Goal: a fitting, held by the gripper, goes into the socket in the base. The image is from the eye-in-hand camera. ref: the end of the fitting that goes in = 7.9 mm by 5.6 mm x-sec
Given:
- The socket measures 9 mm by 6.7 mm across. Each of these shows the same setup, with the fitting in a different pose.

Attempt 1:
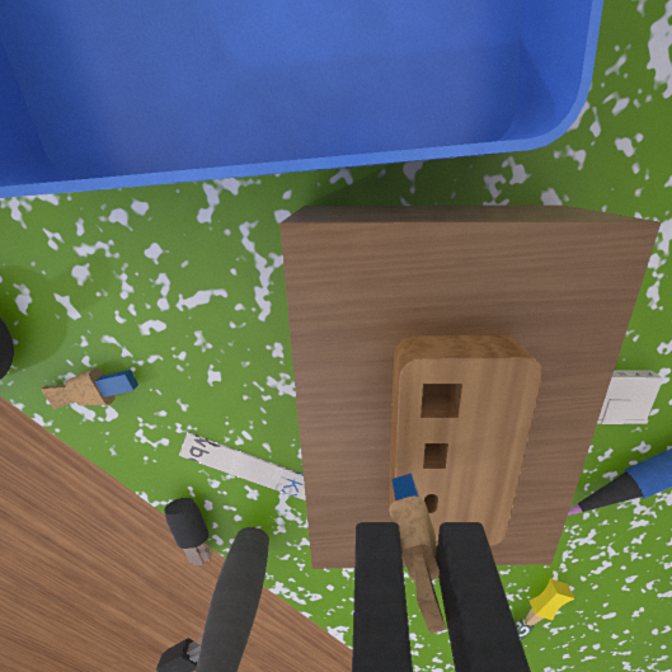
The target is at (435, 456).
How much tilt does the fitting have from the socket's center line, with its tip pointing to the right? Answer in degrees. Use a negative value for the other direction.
-2

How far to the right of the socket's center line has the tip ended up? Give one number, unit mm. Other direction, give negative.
-10.2

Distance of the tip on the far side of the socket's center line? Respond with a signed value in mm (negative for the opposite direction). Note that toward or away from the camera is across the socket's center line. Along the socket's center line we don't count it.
1.7
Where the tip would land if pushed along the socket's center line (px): (402, 467)
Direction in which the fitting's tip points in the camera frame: [-0.05, -0.50, 0.86]

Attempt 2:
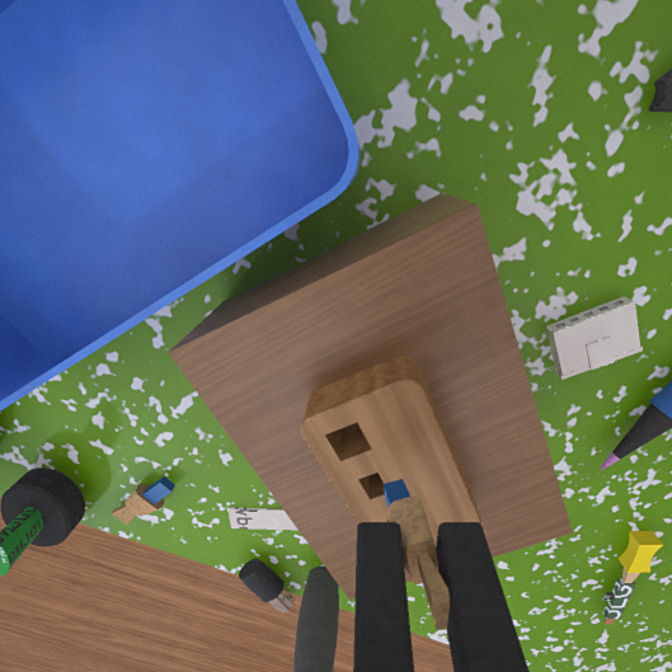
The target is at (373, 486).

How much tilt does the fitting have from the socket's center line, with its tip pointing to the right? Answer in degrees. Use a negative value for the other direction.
-10

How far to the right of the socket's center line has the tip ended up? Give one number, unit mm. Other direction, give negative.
6.1

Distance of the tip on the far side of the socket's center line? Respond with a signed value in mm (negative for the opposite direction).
-7.8
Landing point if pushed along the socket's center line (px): (392, 465)
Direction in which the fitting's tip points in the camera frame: [-0.17, -0.42, 0.89]

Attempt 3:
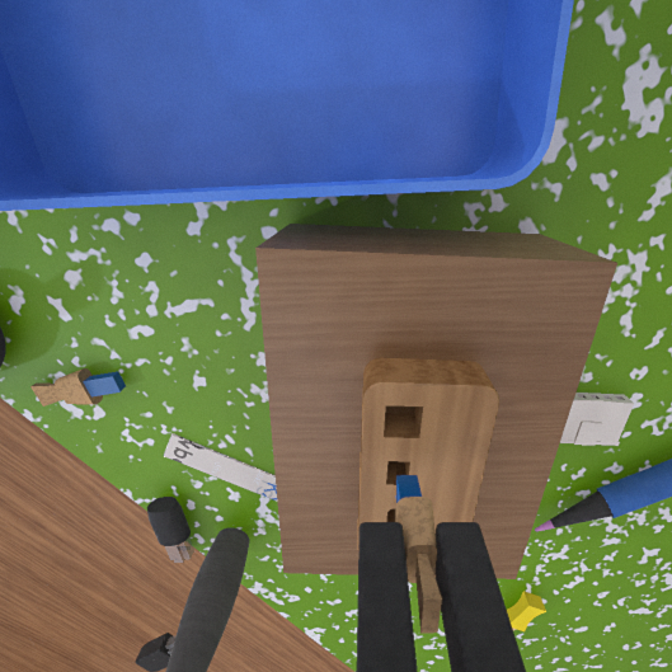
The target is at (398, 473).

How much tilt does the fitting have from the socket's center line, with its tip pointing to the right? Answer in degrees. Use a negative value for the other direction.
-2

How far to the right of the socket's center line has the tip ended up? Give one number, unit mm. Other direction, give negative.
1.9

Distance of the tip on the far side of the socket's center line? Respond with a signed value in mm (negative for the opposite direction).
-3.8
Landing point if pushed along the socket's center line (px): (403, 462)
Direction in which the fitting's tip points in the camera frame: [-0.04, -0.50, 0.87]

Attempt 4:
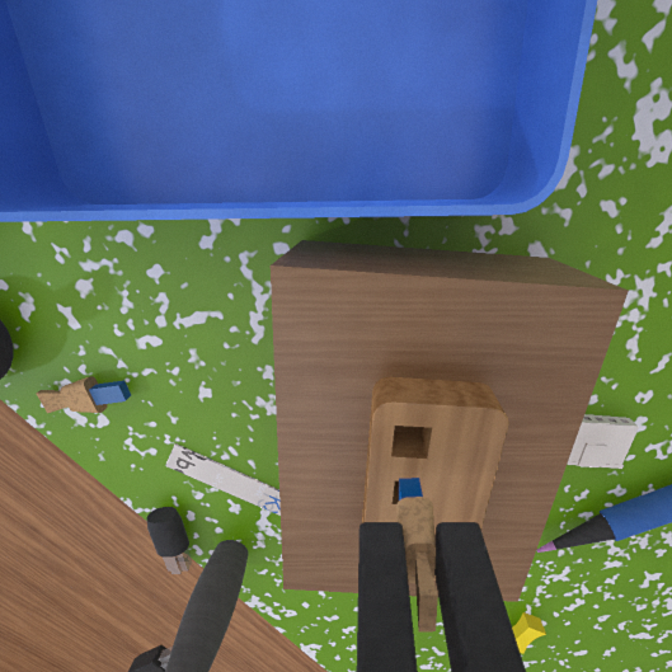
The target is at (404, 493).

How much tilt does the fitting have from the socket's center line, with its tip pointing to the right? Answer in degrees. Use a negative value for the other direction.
-1

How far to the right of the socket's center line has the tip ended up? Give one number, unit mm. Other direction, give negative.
1.4

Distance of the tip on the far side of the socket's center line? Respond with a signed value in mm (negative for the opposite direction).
-7.3
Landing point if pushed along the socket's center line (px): (406, 473)
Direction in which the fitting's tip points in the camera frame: [0.00, -0.46, 0.89]

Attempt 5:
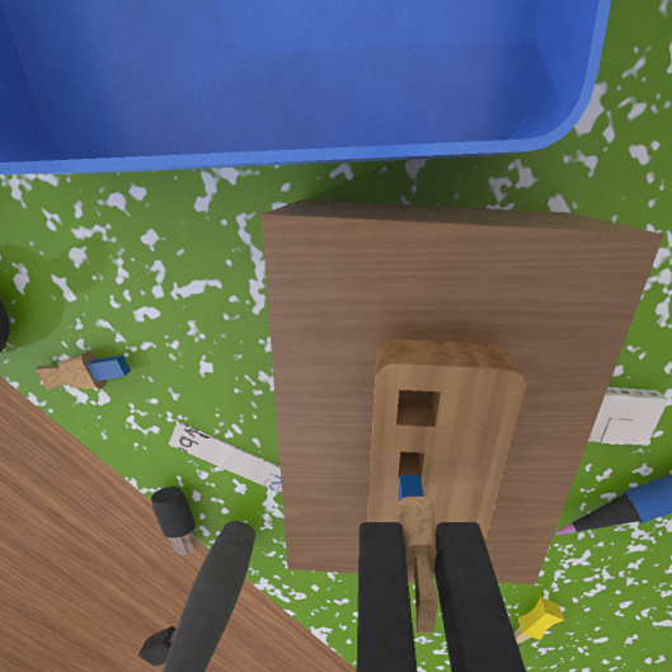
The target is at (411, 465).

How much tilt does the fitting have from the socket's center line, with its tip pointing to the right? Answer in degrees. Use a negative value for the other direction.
-2

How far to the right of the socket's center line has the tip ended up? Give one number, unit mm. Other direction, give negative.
-1.0

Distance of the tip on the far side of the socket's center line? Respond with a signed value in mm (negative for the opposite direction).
4.4
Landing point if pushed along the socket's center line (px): (408, 477)
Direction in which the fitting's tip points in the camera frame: [0.00, -0.50, 0.87]

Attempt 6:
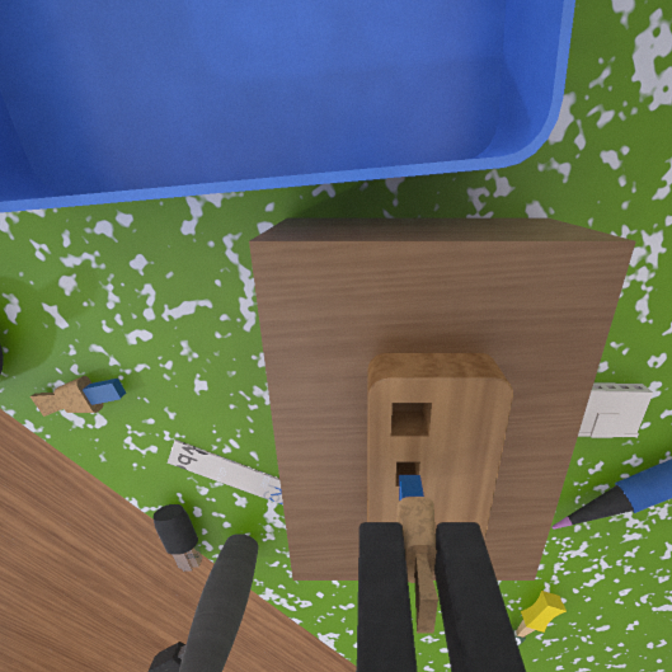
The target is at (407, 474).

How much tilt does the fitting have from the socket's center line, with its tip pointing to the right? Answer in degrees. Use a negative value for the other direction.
0

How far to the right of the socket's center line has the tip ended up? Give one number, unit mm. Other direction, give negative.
0.0

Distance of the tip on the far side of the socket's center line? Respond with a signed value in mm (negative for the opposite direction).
0.0
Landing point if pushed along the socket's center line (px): (407, 474)
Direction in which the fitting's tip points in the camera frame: [0.00, -0.50, 0.87]

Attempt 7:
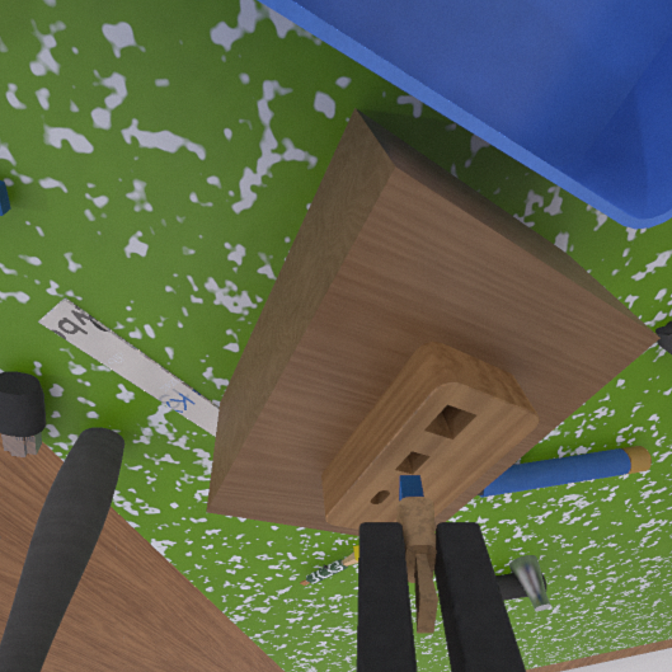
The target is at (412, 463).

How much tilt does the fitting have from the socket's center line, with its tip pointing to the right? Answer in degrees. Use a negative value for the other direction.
5

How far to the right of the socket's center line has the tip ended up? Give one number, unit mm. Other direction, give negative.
-2.6

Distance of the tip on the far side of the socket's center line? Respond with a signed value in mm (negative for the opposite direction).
-1.3
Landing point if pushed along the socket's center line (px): (403, 463)
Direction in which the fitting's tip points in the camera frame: [0.00, -0.50, 0.87]

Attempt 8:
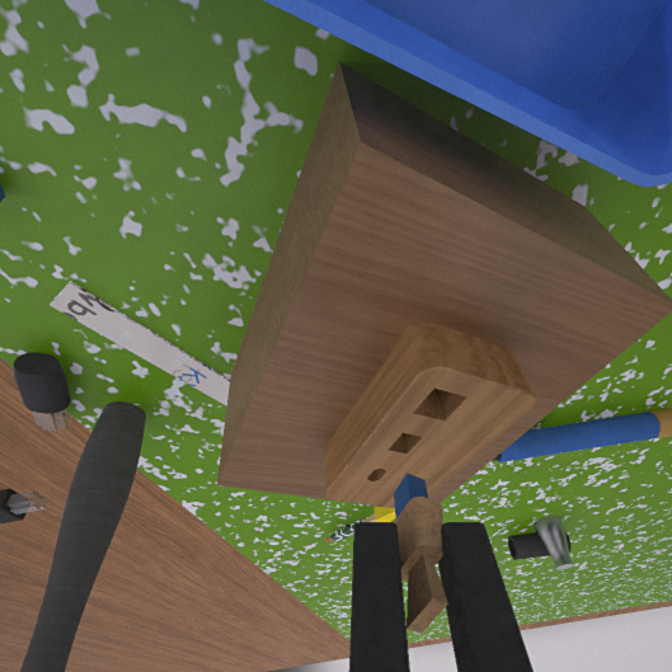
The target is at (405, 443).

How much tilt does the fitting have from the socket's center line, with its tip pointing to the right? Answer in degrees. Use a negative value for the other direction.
2

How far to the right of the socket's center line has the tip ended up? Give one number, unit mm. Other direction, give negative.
-1.2

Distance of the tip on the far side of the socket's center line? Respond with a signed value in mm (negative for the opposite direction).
2.3
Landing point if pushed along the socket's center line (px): (401, 448)
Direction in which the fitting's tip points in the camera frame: [0.00, -0.50, 0.87]
